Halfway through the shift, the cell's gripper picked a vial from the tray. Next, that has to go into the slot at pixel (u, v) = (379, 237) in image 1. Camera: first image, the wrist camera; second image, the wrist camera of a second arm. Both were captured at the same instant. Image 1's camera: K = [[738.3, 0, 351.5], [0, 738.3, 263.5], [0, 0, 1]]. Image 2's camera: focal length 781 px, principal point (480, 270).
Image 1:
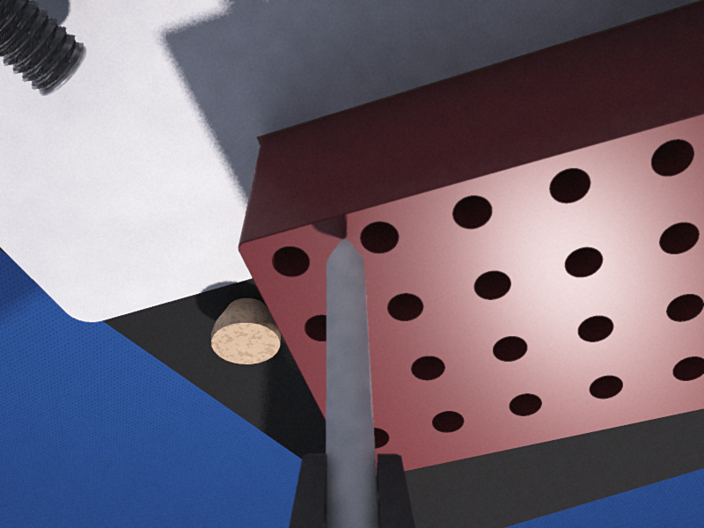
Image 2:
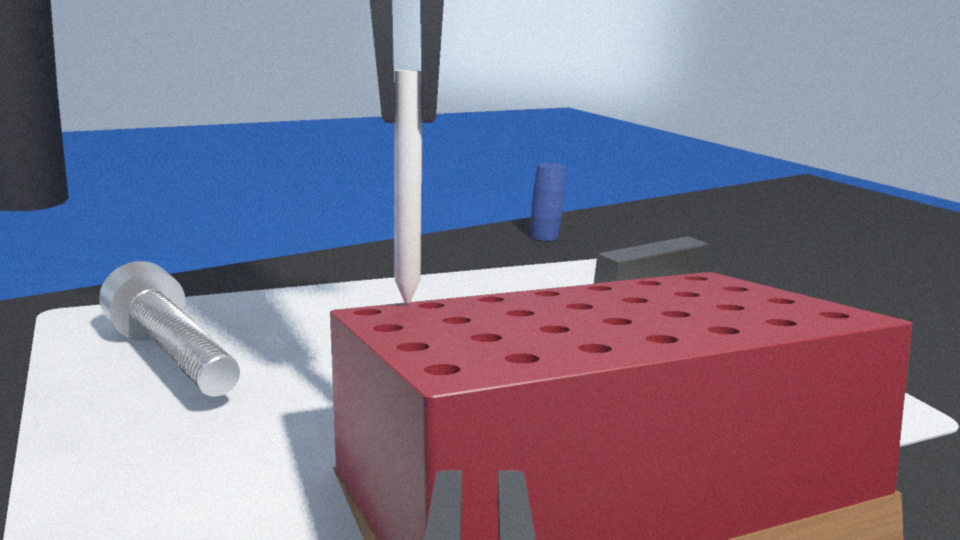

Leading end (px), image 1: (344, 242)
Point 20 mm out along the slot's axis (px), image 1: (381, 281)
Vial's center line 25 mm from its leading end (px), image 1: (346, 305)
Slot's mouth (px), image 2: (431, 305)
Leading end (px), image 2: (407, 302)
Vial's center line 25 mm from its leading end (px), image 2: (407, 241)
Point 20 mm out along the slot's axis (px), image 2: (430, 256)
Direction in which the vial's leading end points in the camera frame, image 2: [-0.03, 0.96, 0.27]
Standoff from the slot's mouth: 1.7 mm
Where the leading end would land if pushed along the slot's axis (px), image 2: (407, 306)
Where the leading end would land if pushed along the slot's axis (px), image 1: (345, 238)
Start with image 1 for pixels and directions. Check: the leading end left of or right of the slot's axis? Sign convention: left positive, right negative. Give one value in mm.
9.6
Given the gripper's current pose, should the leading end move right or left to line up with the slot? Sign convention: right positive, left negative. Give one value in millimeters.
9.6
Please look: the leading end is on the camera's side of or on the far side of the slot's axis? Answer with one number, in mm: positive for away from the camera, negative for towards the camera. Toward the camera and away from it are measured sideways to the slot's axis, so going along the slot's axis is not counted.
0.1
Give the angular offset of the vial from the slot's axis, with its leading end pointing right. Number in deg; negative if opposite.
-1
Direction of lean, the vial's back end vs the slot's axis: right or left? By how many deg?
1° right
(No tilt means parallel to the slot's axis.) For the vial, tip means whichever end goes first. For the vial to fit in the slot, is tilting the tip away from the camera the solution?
Yes
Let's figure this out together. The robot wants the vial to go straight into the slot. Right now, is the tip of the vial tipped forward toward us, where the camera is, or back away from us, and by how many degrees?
Forward toward us, 5 degrees.
